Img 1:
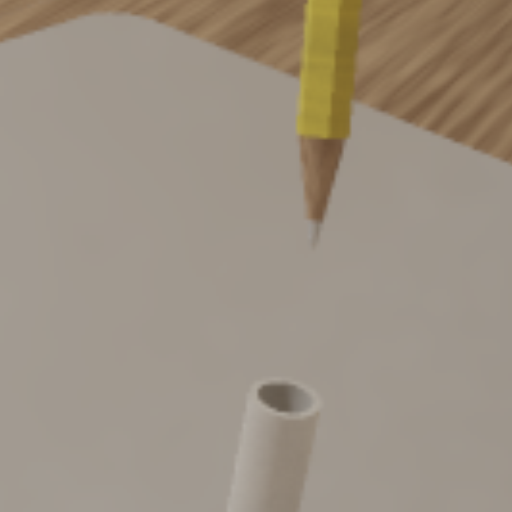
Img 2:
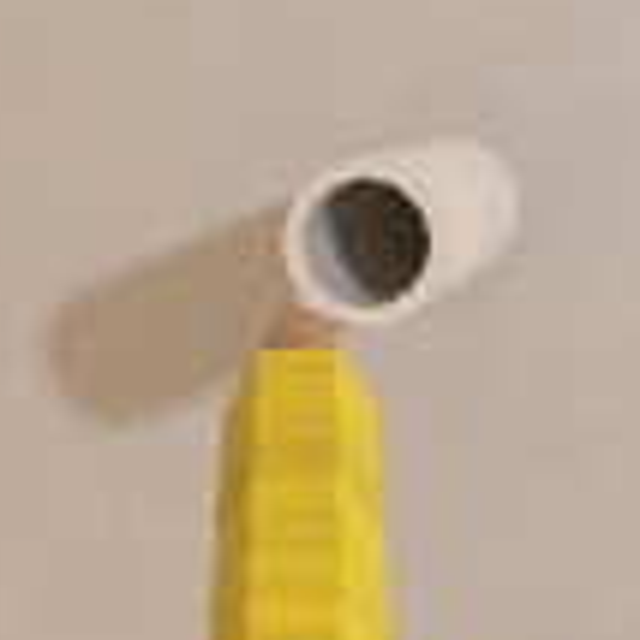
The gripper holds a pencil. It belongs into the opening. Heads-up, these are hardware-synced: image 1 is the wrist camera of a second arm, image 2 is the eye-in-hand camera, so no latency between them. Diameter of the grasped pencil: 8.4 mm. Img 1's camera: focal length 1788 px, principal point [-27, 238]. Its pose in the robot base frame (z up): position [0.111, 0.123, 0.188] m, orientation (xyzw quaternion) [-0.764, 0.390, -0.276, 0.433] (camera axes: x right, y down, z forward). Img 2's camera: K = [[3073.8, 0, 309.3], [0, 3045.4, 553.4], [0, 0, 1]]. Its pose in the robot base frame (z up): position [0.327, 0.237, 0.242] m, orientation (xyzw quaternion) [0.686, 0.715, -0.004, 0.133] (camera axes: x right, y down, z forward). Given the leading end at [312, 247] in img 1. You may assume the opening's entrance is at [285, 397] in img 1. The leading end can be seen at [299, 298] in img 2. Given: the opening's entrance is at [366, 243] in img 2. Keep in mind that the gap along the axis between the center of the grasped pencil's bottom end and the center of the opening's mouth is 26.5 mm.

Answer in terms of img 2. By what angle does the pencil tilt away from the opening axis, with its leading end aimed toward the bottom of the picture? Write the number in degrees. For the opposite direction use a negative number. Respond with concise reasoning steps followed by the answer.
Leading end at [299, 298]
30 mm back along its center line: [298, 506]
If it were straight, that would be at [181, 355]
The difference has a component of 152.4 px toward the bottom of the picture
At about 19.42 px/mm, that's 152.4 / 19.42 = 7.8 mm
Its back end leans asin(7.8 / 30) = 15° that way, so its leading end points toward the top of the picture
Answer: -15
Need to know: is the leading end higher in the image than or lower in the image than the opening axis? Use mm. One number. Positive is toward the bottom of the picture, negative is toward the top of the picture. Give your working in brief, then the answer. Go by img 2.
Leading end at [299, 298], opening at [366, 243]
Gap along the axis ≈ 26.5 mm
Pushed straight in, it lands at [377, 261]
Its miss has a component of 18.0 px toward the bottom of the picture
Scale that way ≈ 14.6 px/mm
Offset = 18.0 / 14.6 = 1.2 mm
Answer: +1.2
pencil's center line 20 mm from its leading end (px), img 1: [324, 117]
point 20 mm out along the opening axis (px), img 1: [307, 289]
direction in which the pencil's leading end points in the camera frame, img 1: [-0.06, 0.98, 0.16]
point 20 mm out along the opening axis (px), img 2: [308, 268]
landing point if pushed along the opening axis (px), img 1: [283, 392]
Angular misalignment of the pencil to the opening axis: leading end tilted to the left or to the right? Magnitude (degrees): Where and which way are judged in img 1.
6° right
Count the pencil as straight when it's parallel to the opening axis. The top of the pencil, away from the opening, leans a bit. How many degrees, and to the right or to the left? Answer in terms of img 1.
6° to the left
